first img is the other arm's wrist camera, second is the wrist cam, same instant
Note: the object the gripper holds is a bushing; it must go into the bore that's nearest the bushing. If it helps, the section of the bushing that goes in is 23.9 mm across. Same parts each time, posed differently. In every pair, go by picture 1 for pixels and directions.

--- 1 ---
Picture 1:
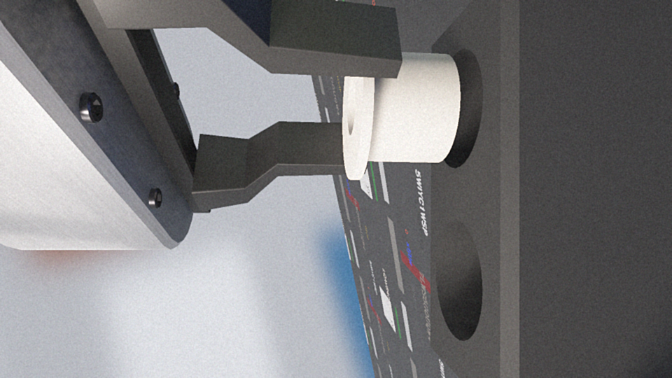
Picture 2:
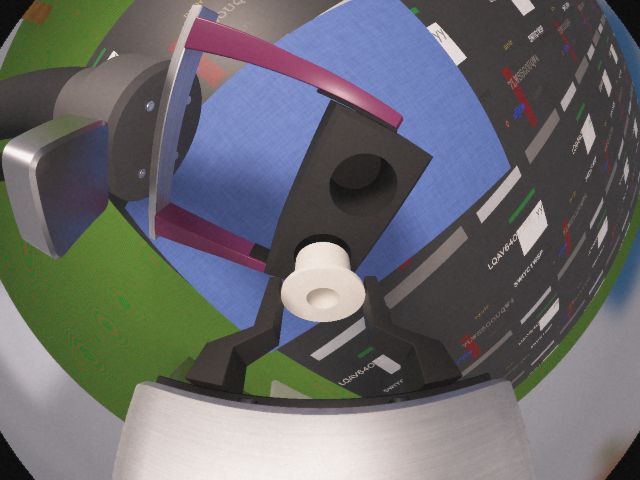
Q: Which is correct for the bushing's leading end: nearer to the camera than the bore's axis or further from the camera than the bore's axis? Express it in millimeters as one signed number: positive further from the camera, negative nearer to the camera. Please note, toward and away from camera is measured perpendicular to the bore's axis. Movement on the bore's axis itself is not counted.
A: 0.0
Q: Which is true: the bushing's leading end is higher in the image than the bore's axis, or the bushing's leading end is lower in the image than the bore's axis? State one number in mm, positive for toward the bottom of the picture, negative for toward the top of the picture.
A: 0.0
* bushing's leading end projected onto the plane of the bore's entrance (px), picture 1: (456, 110)
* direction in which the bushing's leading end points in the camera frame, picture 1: [1.00, 0.01, 0.09]

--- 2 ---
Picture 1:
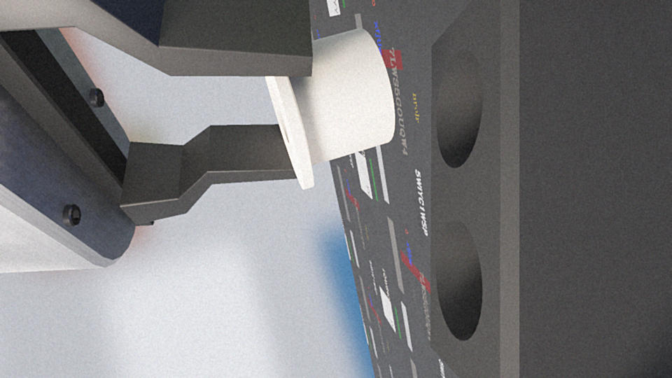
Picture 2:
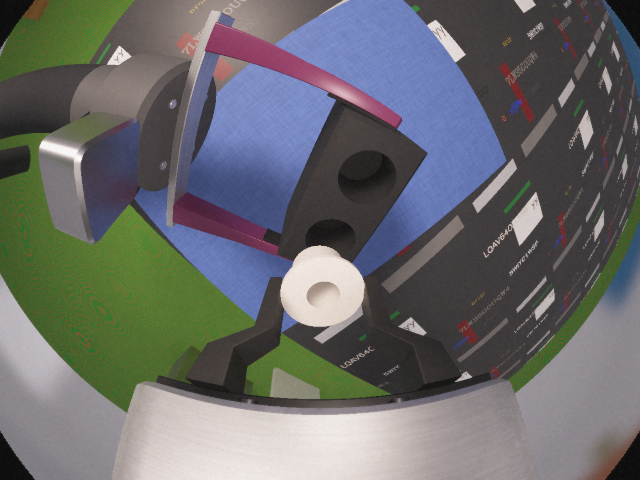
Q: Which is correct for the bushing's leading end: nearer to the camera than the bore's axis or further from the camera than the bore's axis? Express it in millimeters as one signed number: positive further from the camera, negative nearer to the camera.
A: -4.5
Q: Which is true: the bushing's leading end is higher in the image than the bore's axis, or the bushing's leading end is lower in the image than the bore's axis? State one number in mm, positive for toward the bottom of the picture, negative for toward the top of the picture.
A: -4.2
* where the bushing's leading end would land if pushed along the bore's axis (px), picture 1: (466, 91)
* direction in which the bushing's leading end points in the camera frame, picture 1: [0.95, -0.30, 0.12]

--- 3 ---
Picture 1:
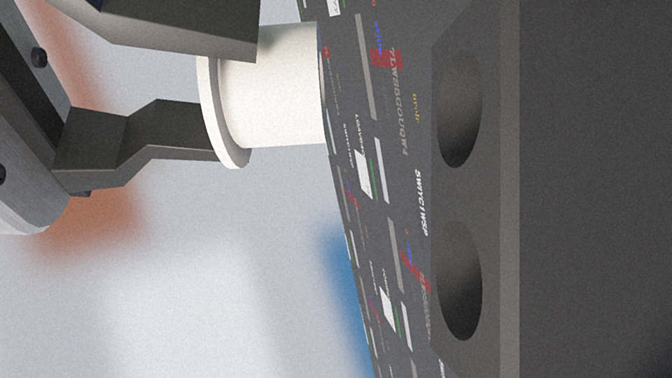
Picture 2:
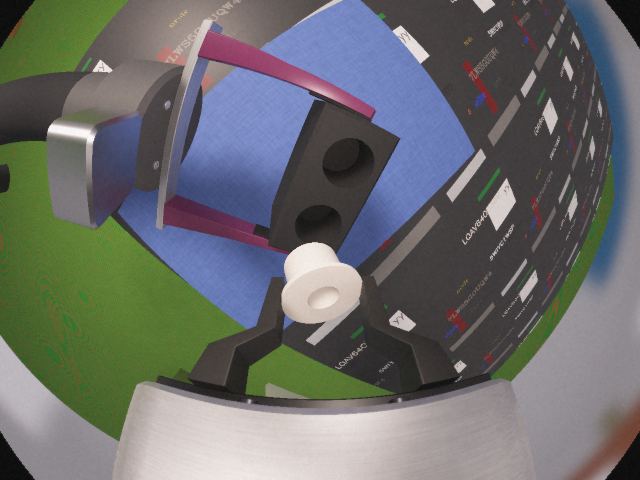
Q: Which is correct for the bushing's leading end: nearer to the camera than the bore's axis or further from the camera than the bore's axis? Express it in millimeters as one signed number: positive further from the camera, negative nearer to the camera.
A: -5.7
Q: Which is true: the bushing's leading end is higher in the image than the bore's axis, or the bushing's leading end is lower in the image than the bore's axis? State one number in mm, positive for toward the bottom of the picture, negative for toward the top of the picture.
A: -4.5
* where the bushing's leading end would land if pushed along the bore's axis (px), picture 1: (468, 89)
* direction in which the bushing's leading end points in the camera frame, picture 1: [1.00, -0.06, -0.05]

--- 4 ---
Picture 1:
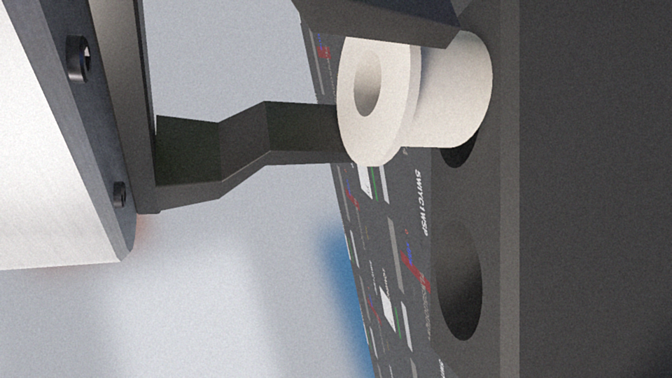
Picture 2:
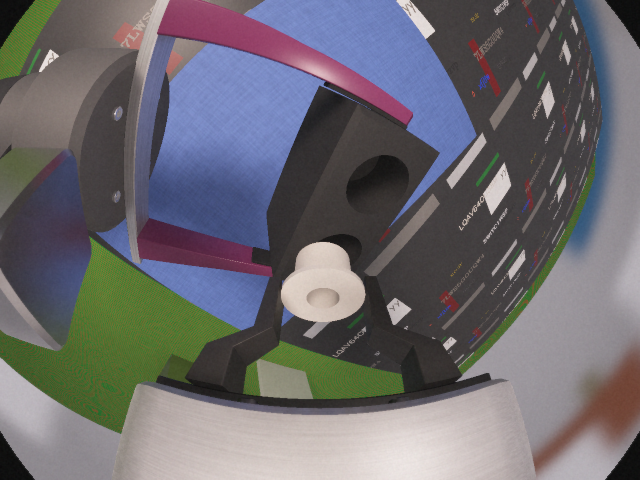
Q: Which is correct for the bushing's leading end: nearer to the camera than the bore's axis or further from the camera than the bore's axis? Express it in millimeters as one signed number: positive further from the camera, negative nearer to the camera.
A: -5.0
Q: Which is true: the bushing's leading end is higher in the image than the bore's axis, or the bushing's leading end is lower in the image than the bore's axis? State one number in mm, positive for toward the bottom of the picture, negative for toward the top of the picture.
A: -4.1
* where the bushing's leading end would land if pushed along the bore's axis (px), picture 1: (467, 91)
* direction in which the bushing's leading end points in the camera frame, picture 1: [0.94, -0.02, 0.35]

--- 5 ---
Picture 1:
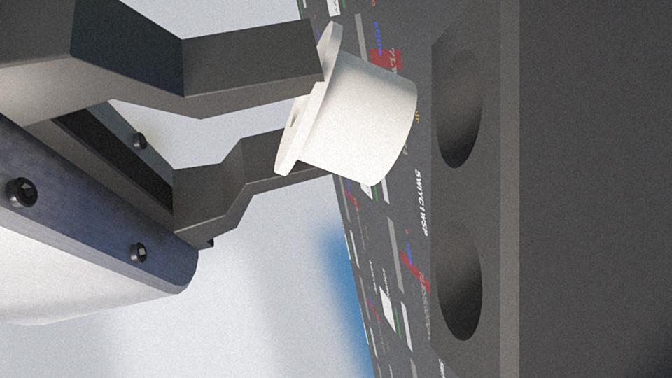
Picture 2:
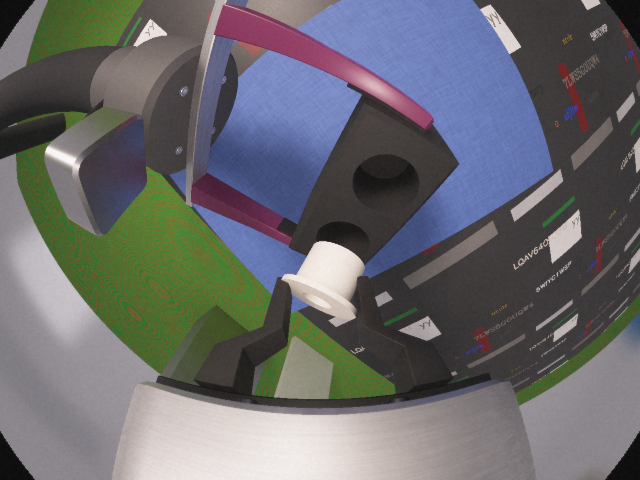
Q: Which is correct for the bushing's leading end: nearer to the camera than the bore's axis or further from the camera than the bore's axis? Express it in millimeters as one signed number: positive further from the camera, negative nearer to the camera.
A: -3.7
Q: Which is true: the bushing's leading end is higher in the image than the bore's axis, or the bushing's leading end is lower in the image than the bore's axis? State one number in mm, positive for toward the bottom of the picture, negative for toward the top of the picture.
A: 5.6
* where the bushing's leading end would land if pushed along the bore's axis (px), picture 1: (460, 135)
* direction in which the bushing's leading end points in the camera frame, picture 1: [0.92, 0.33, 0.23]
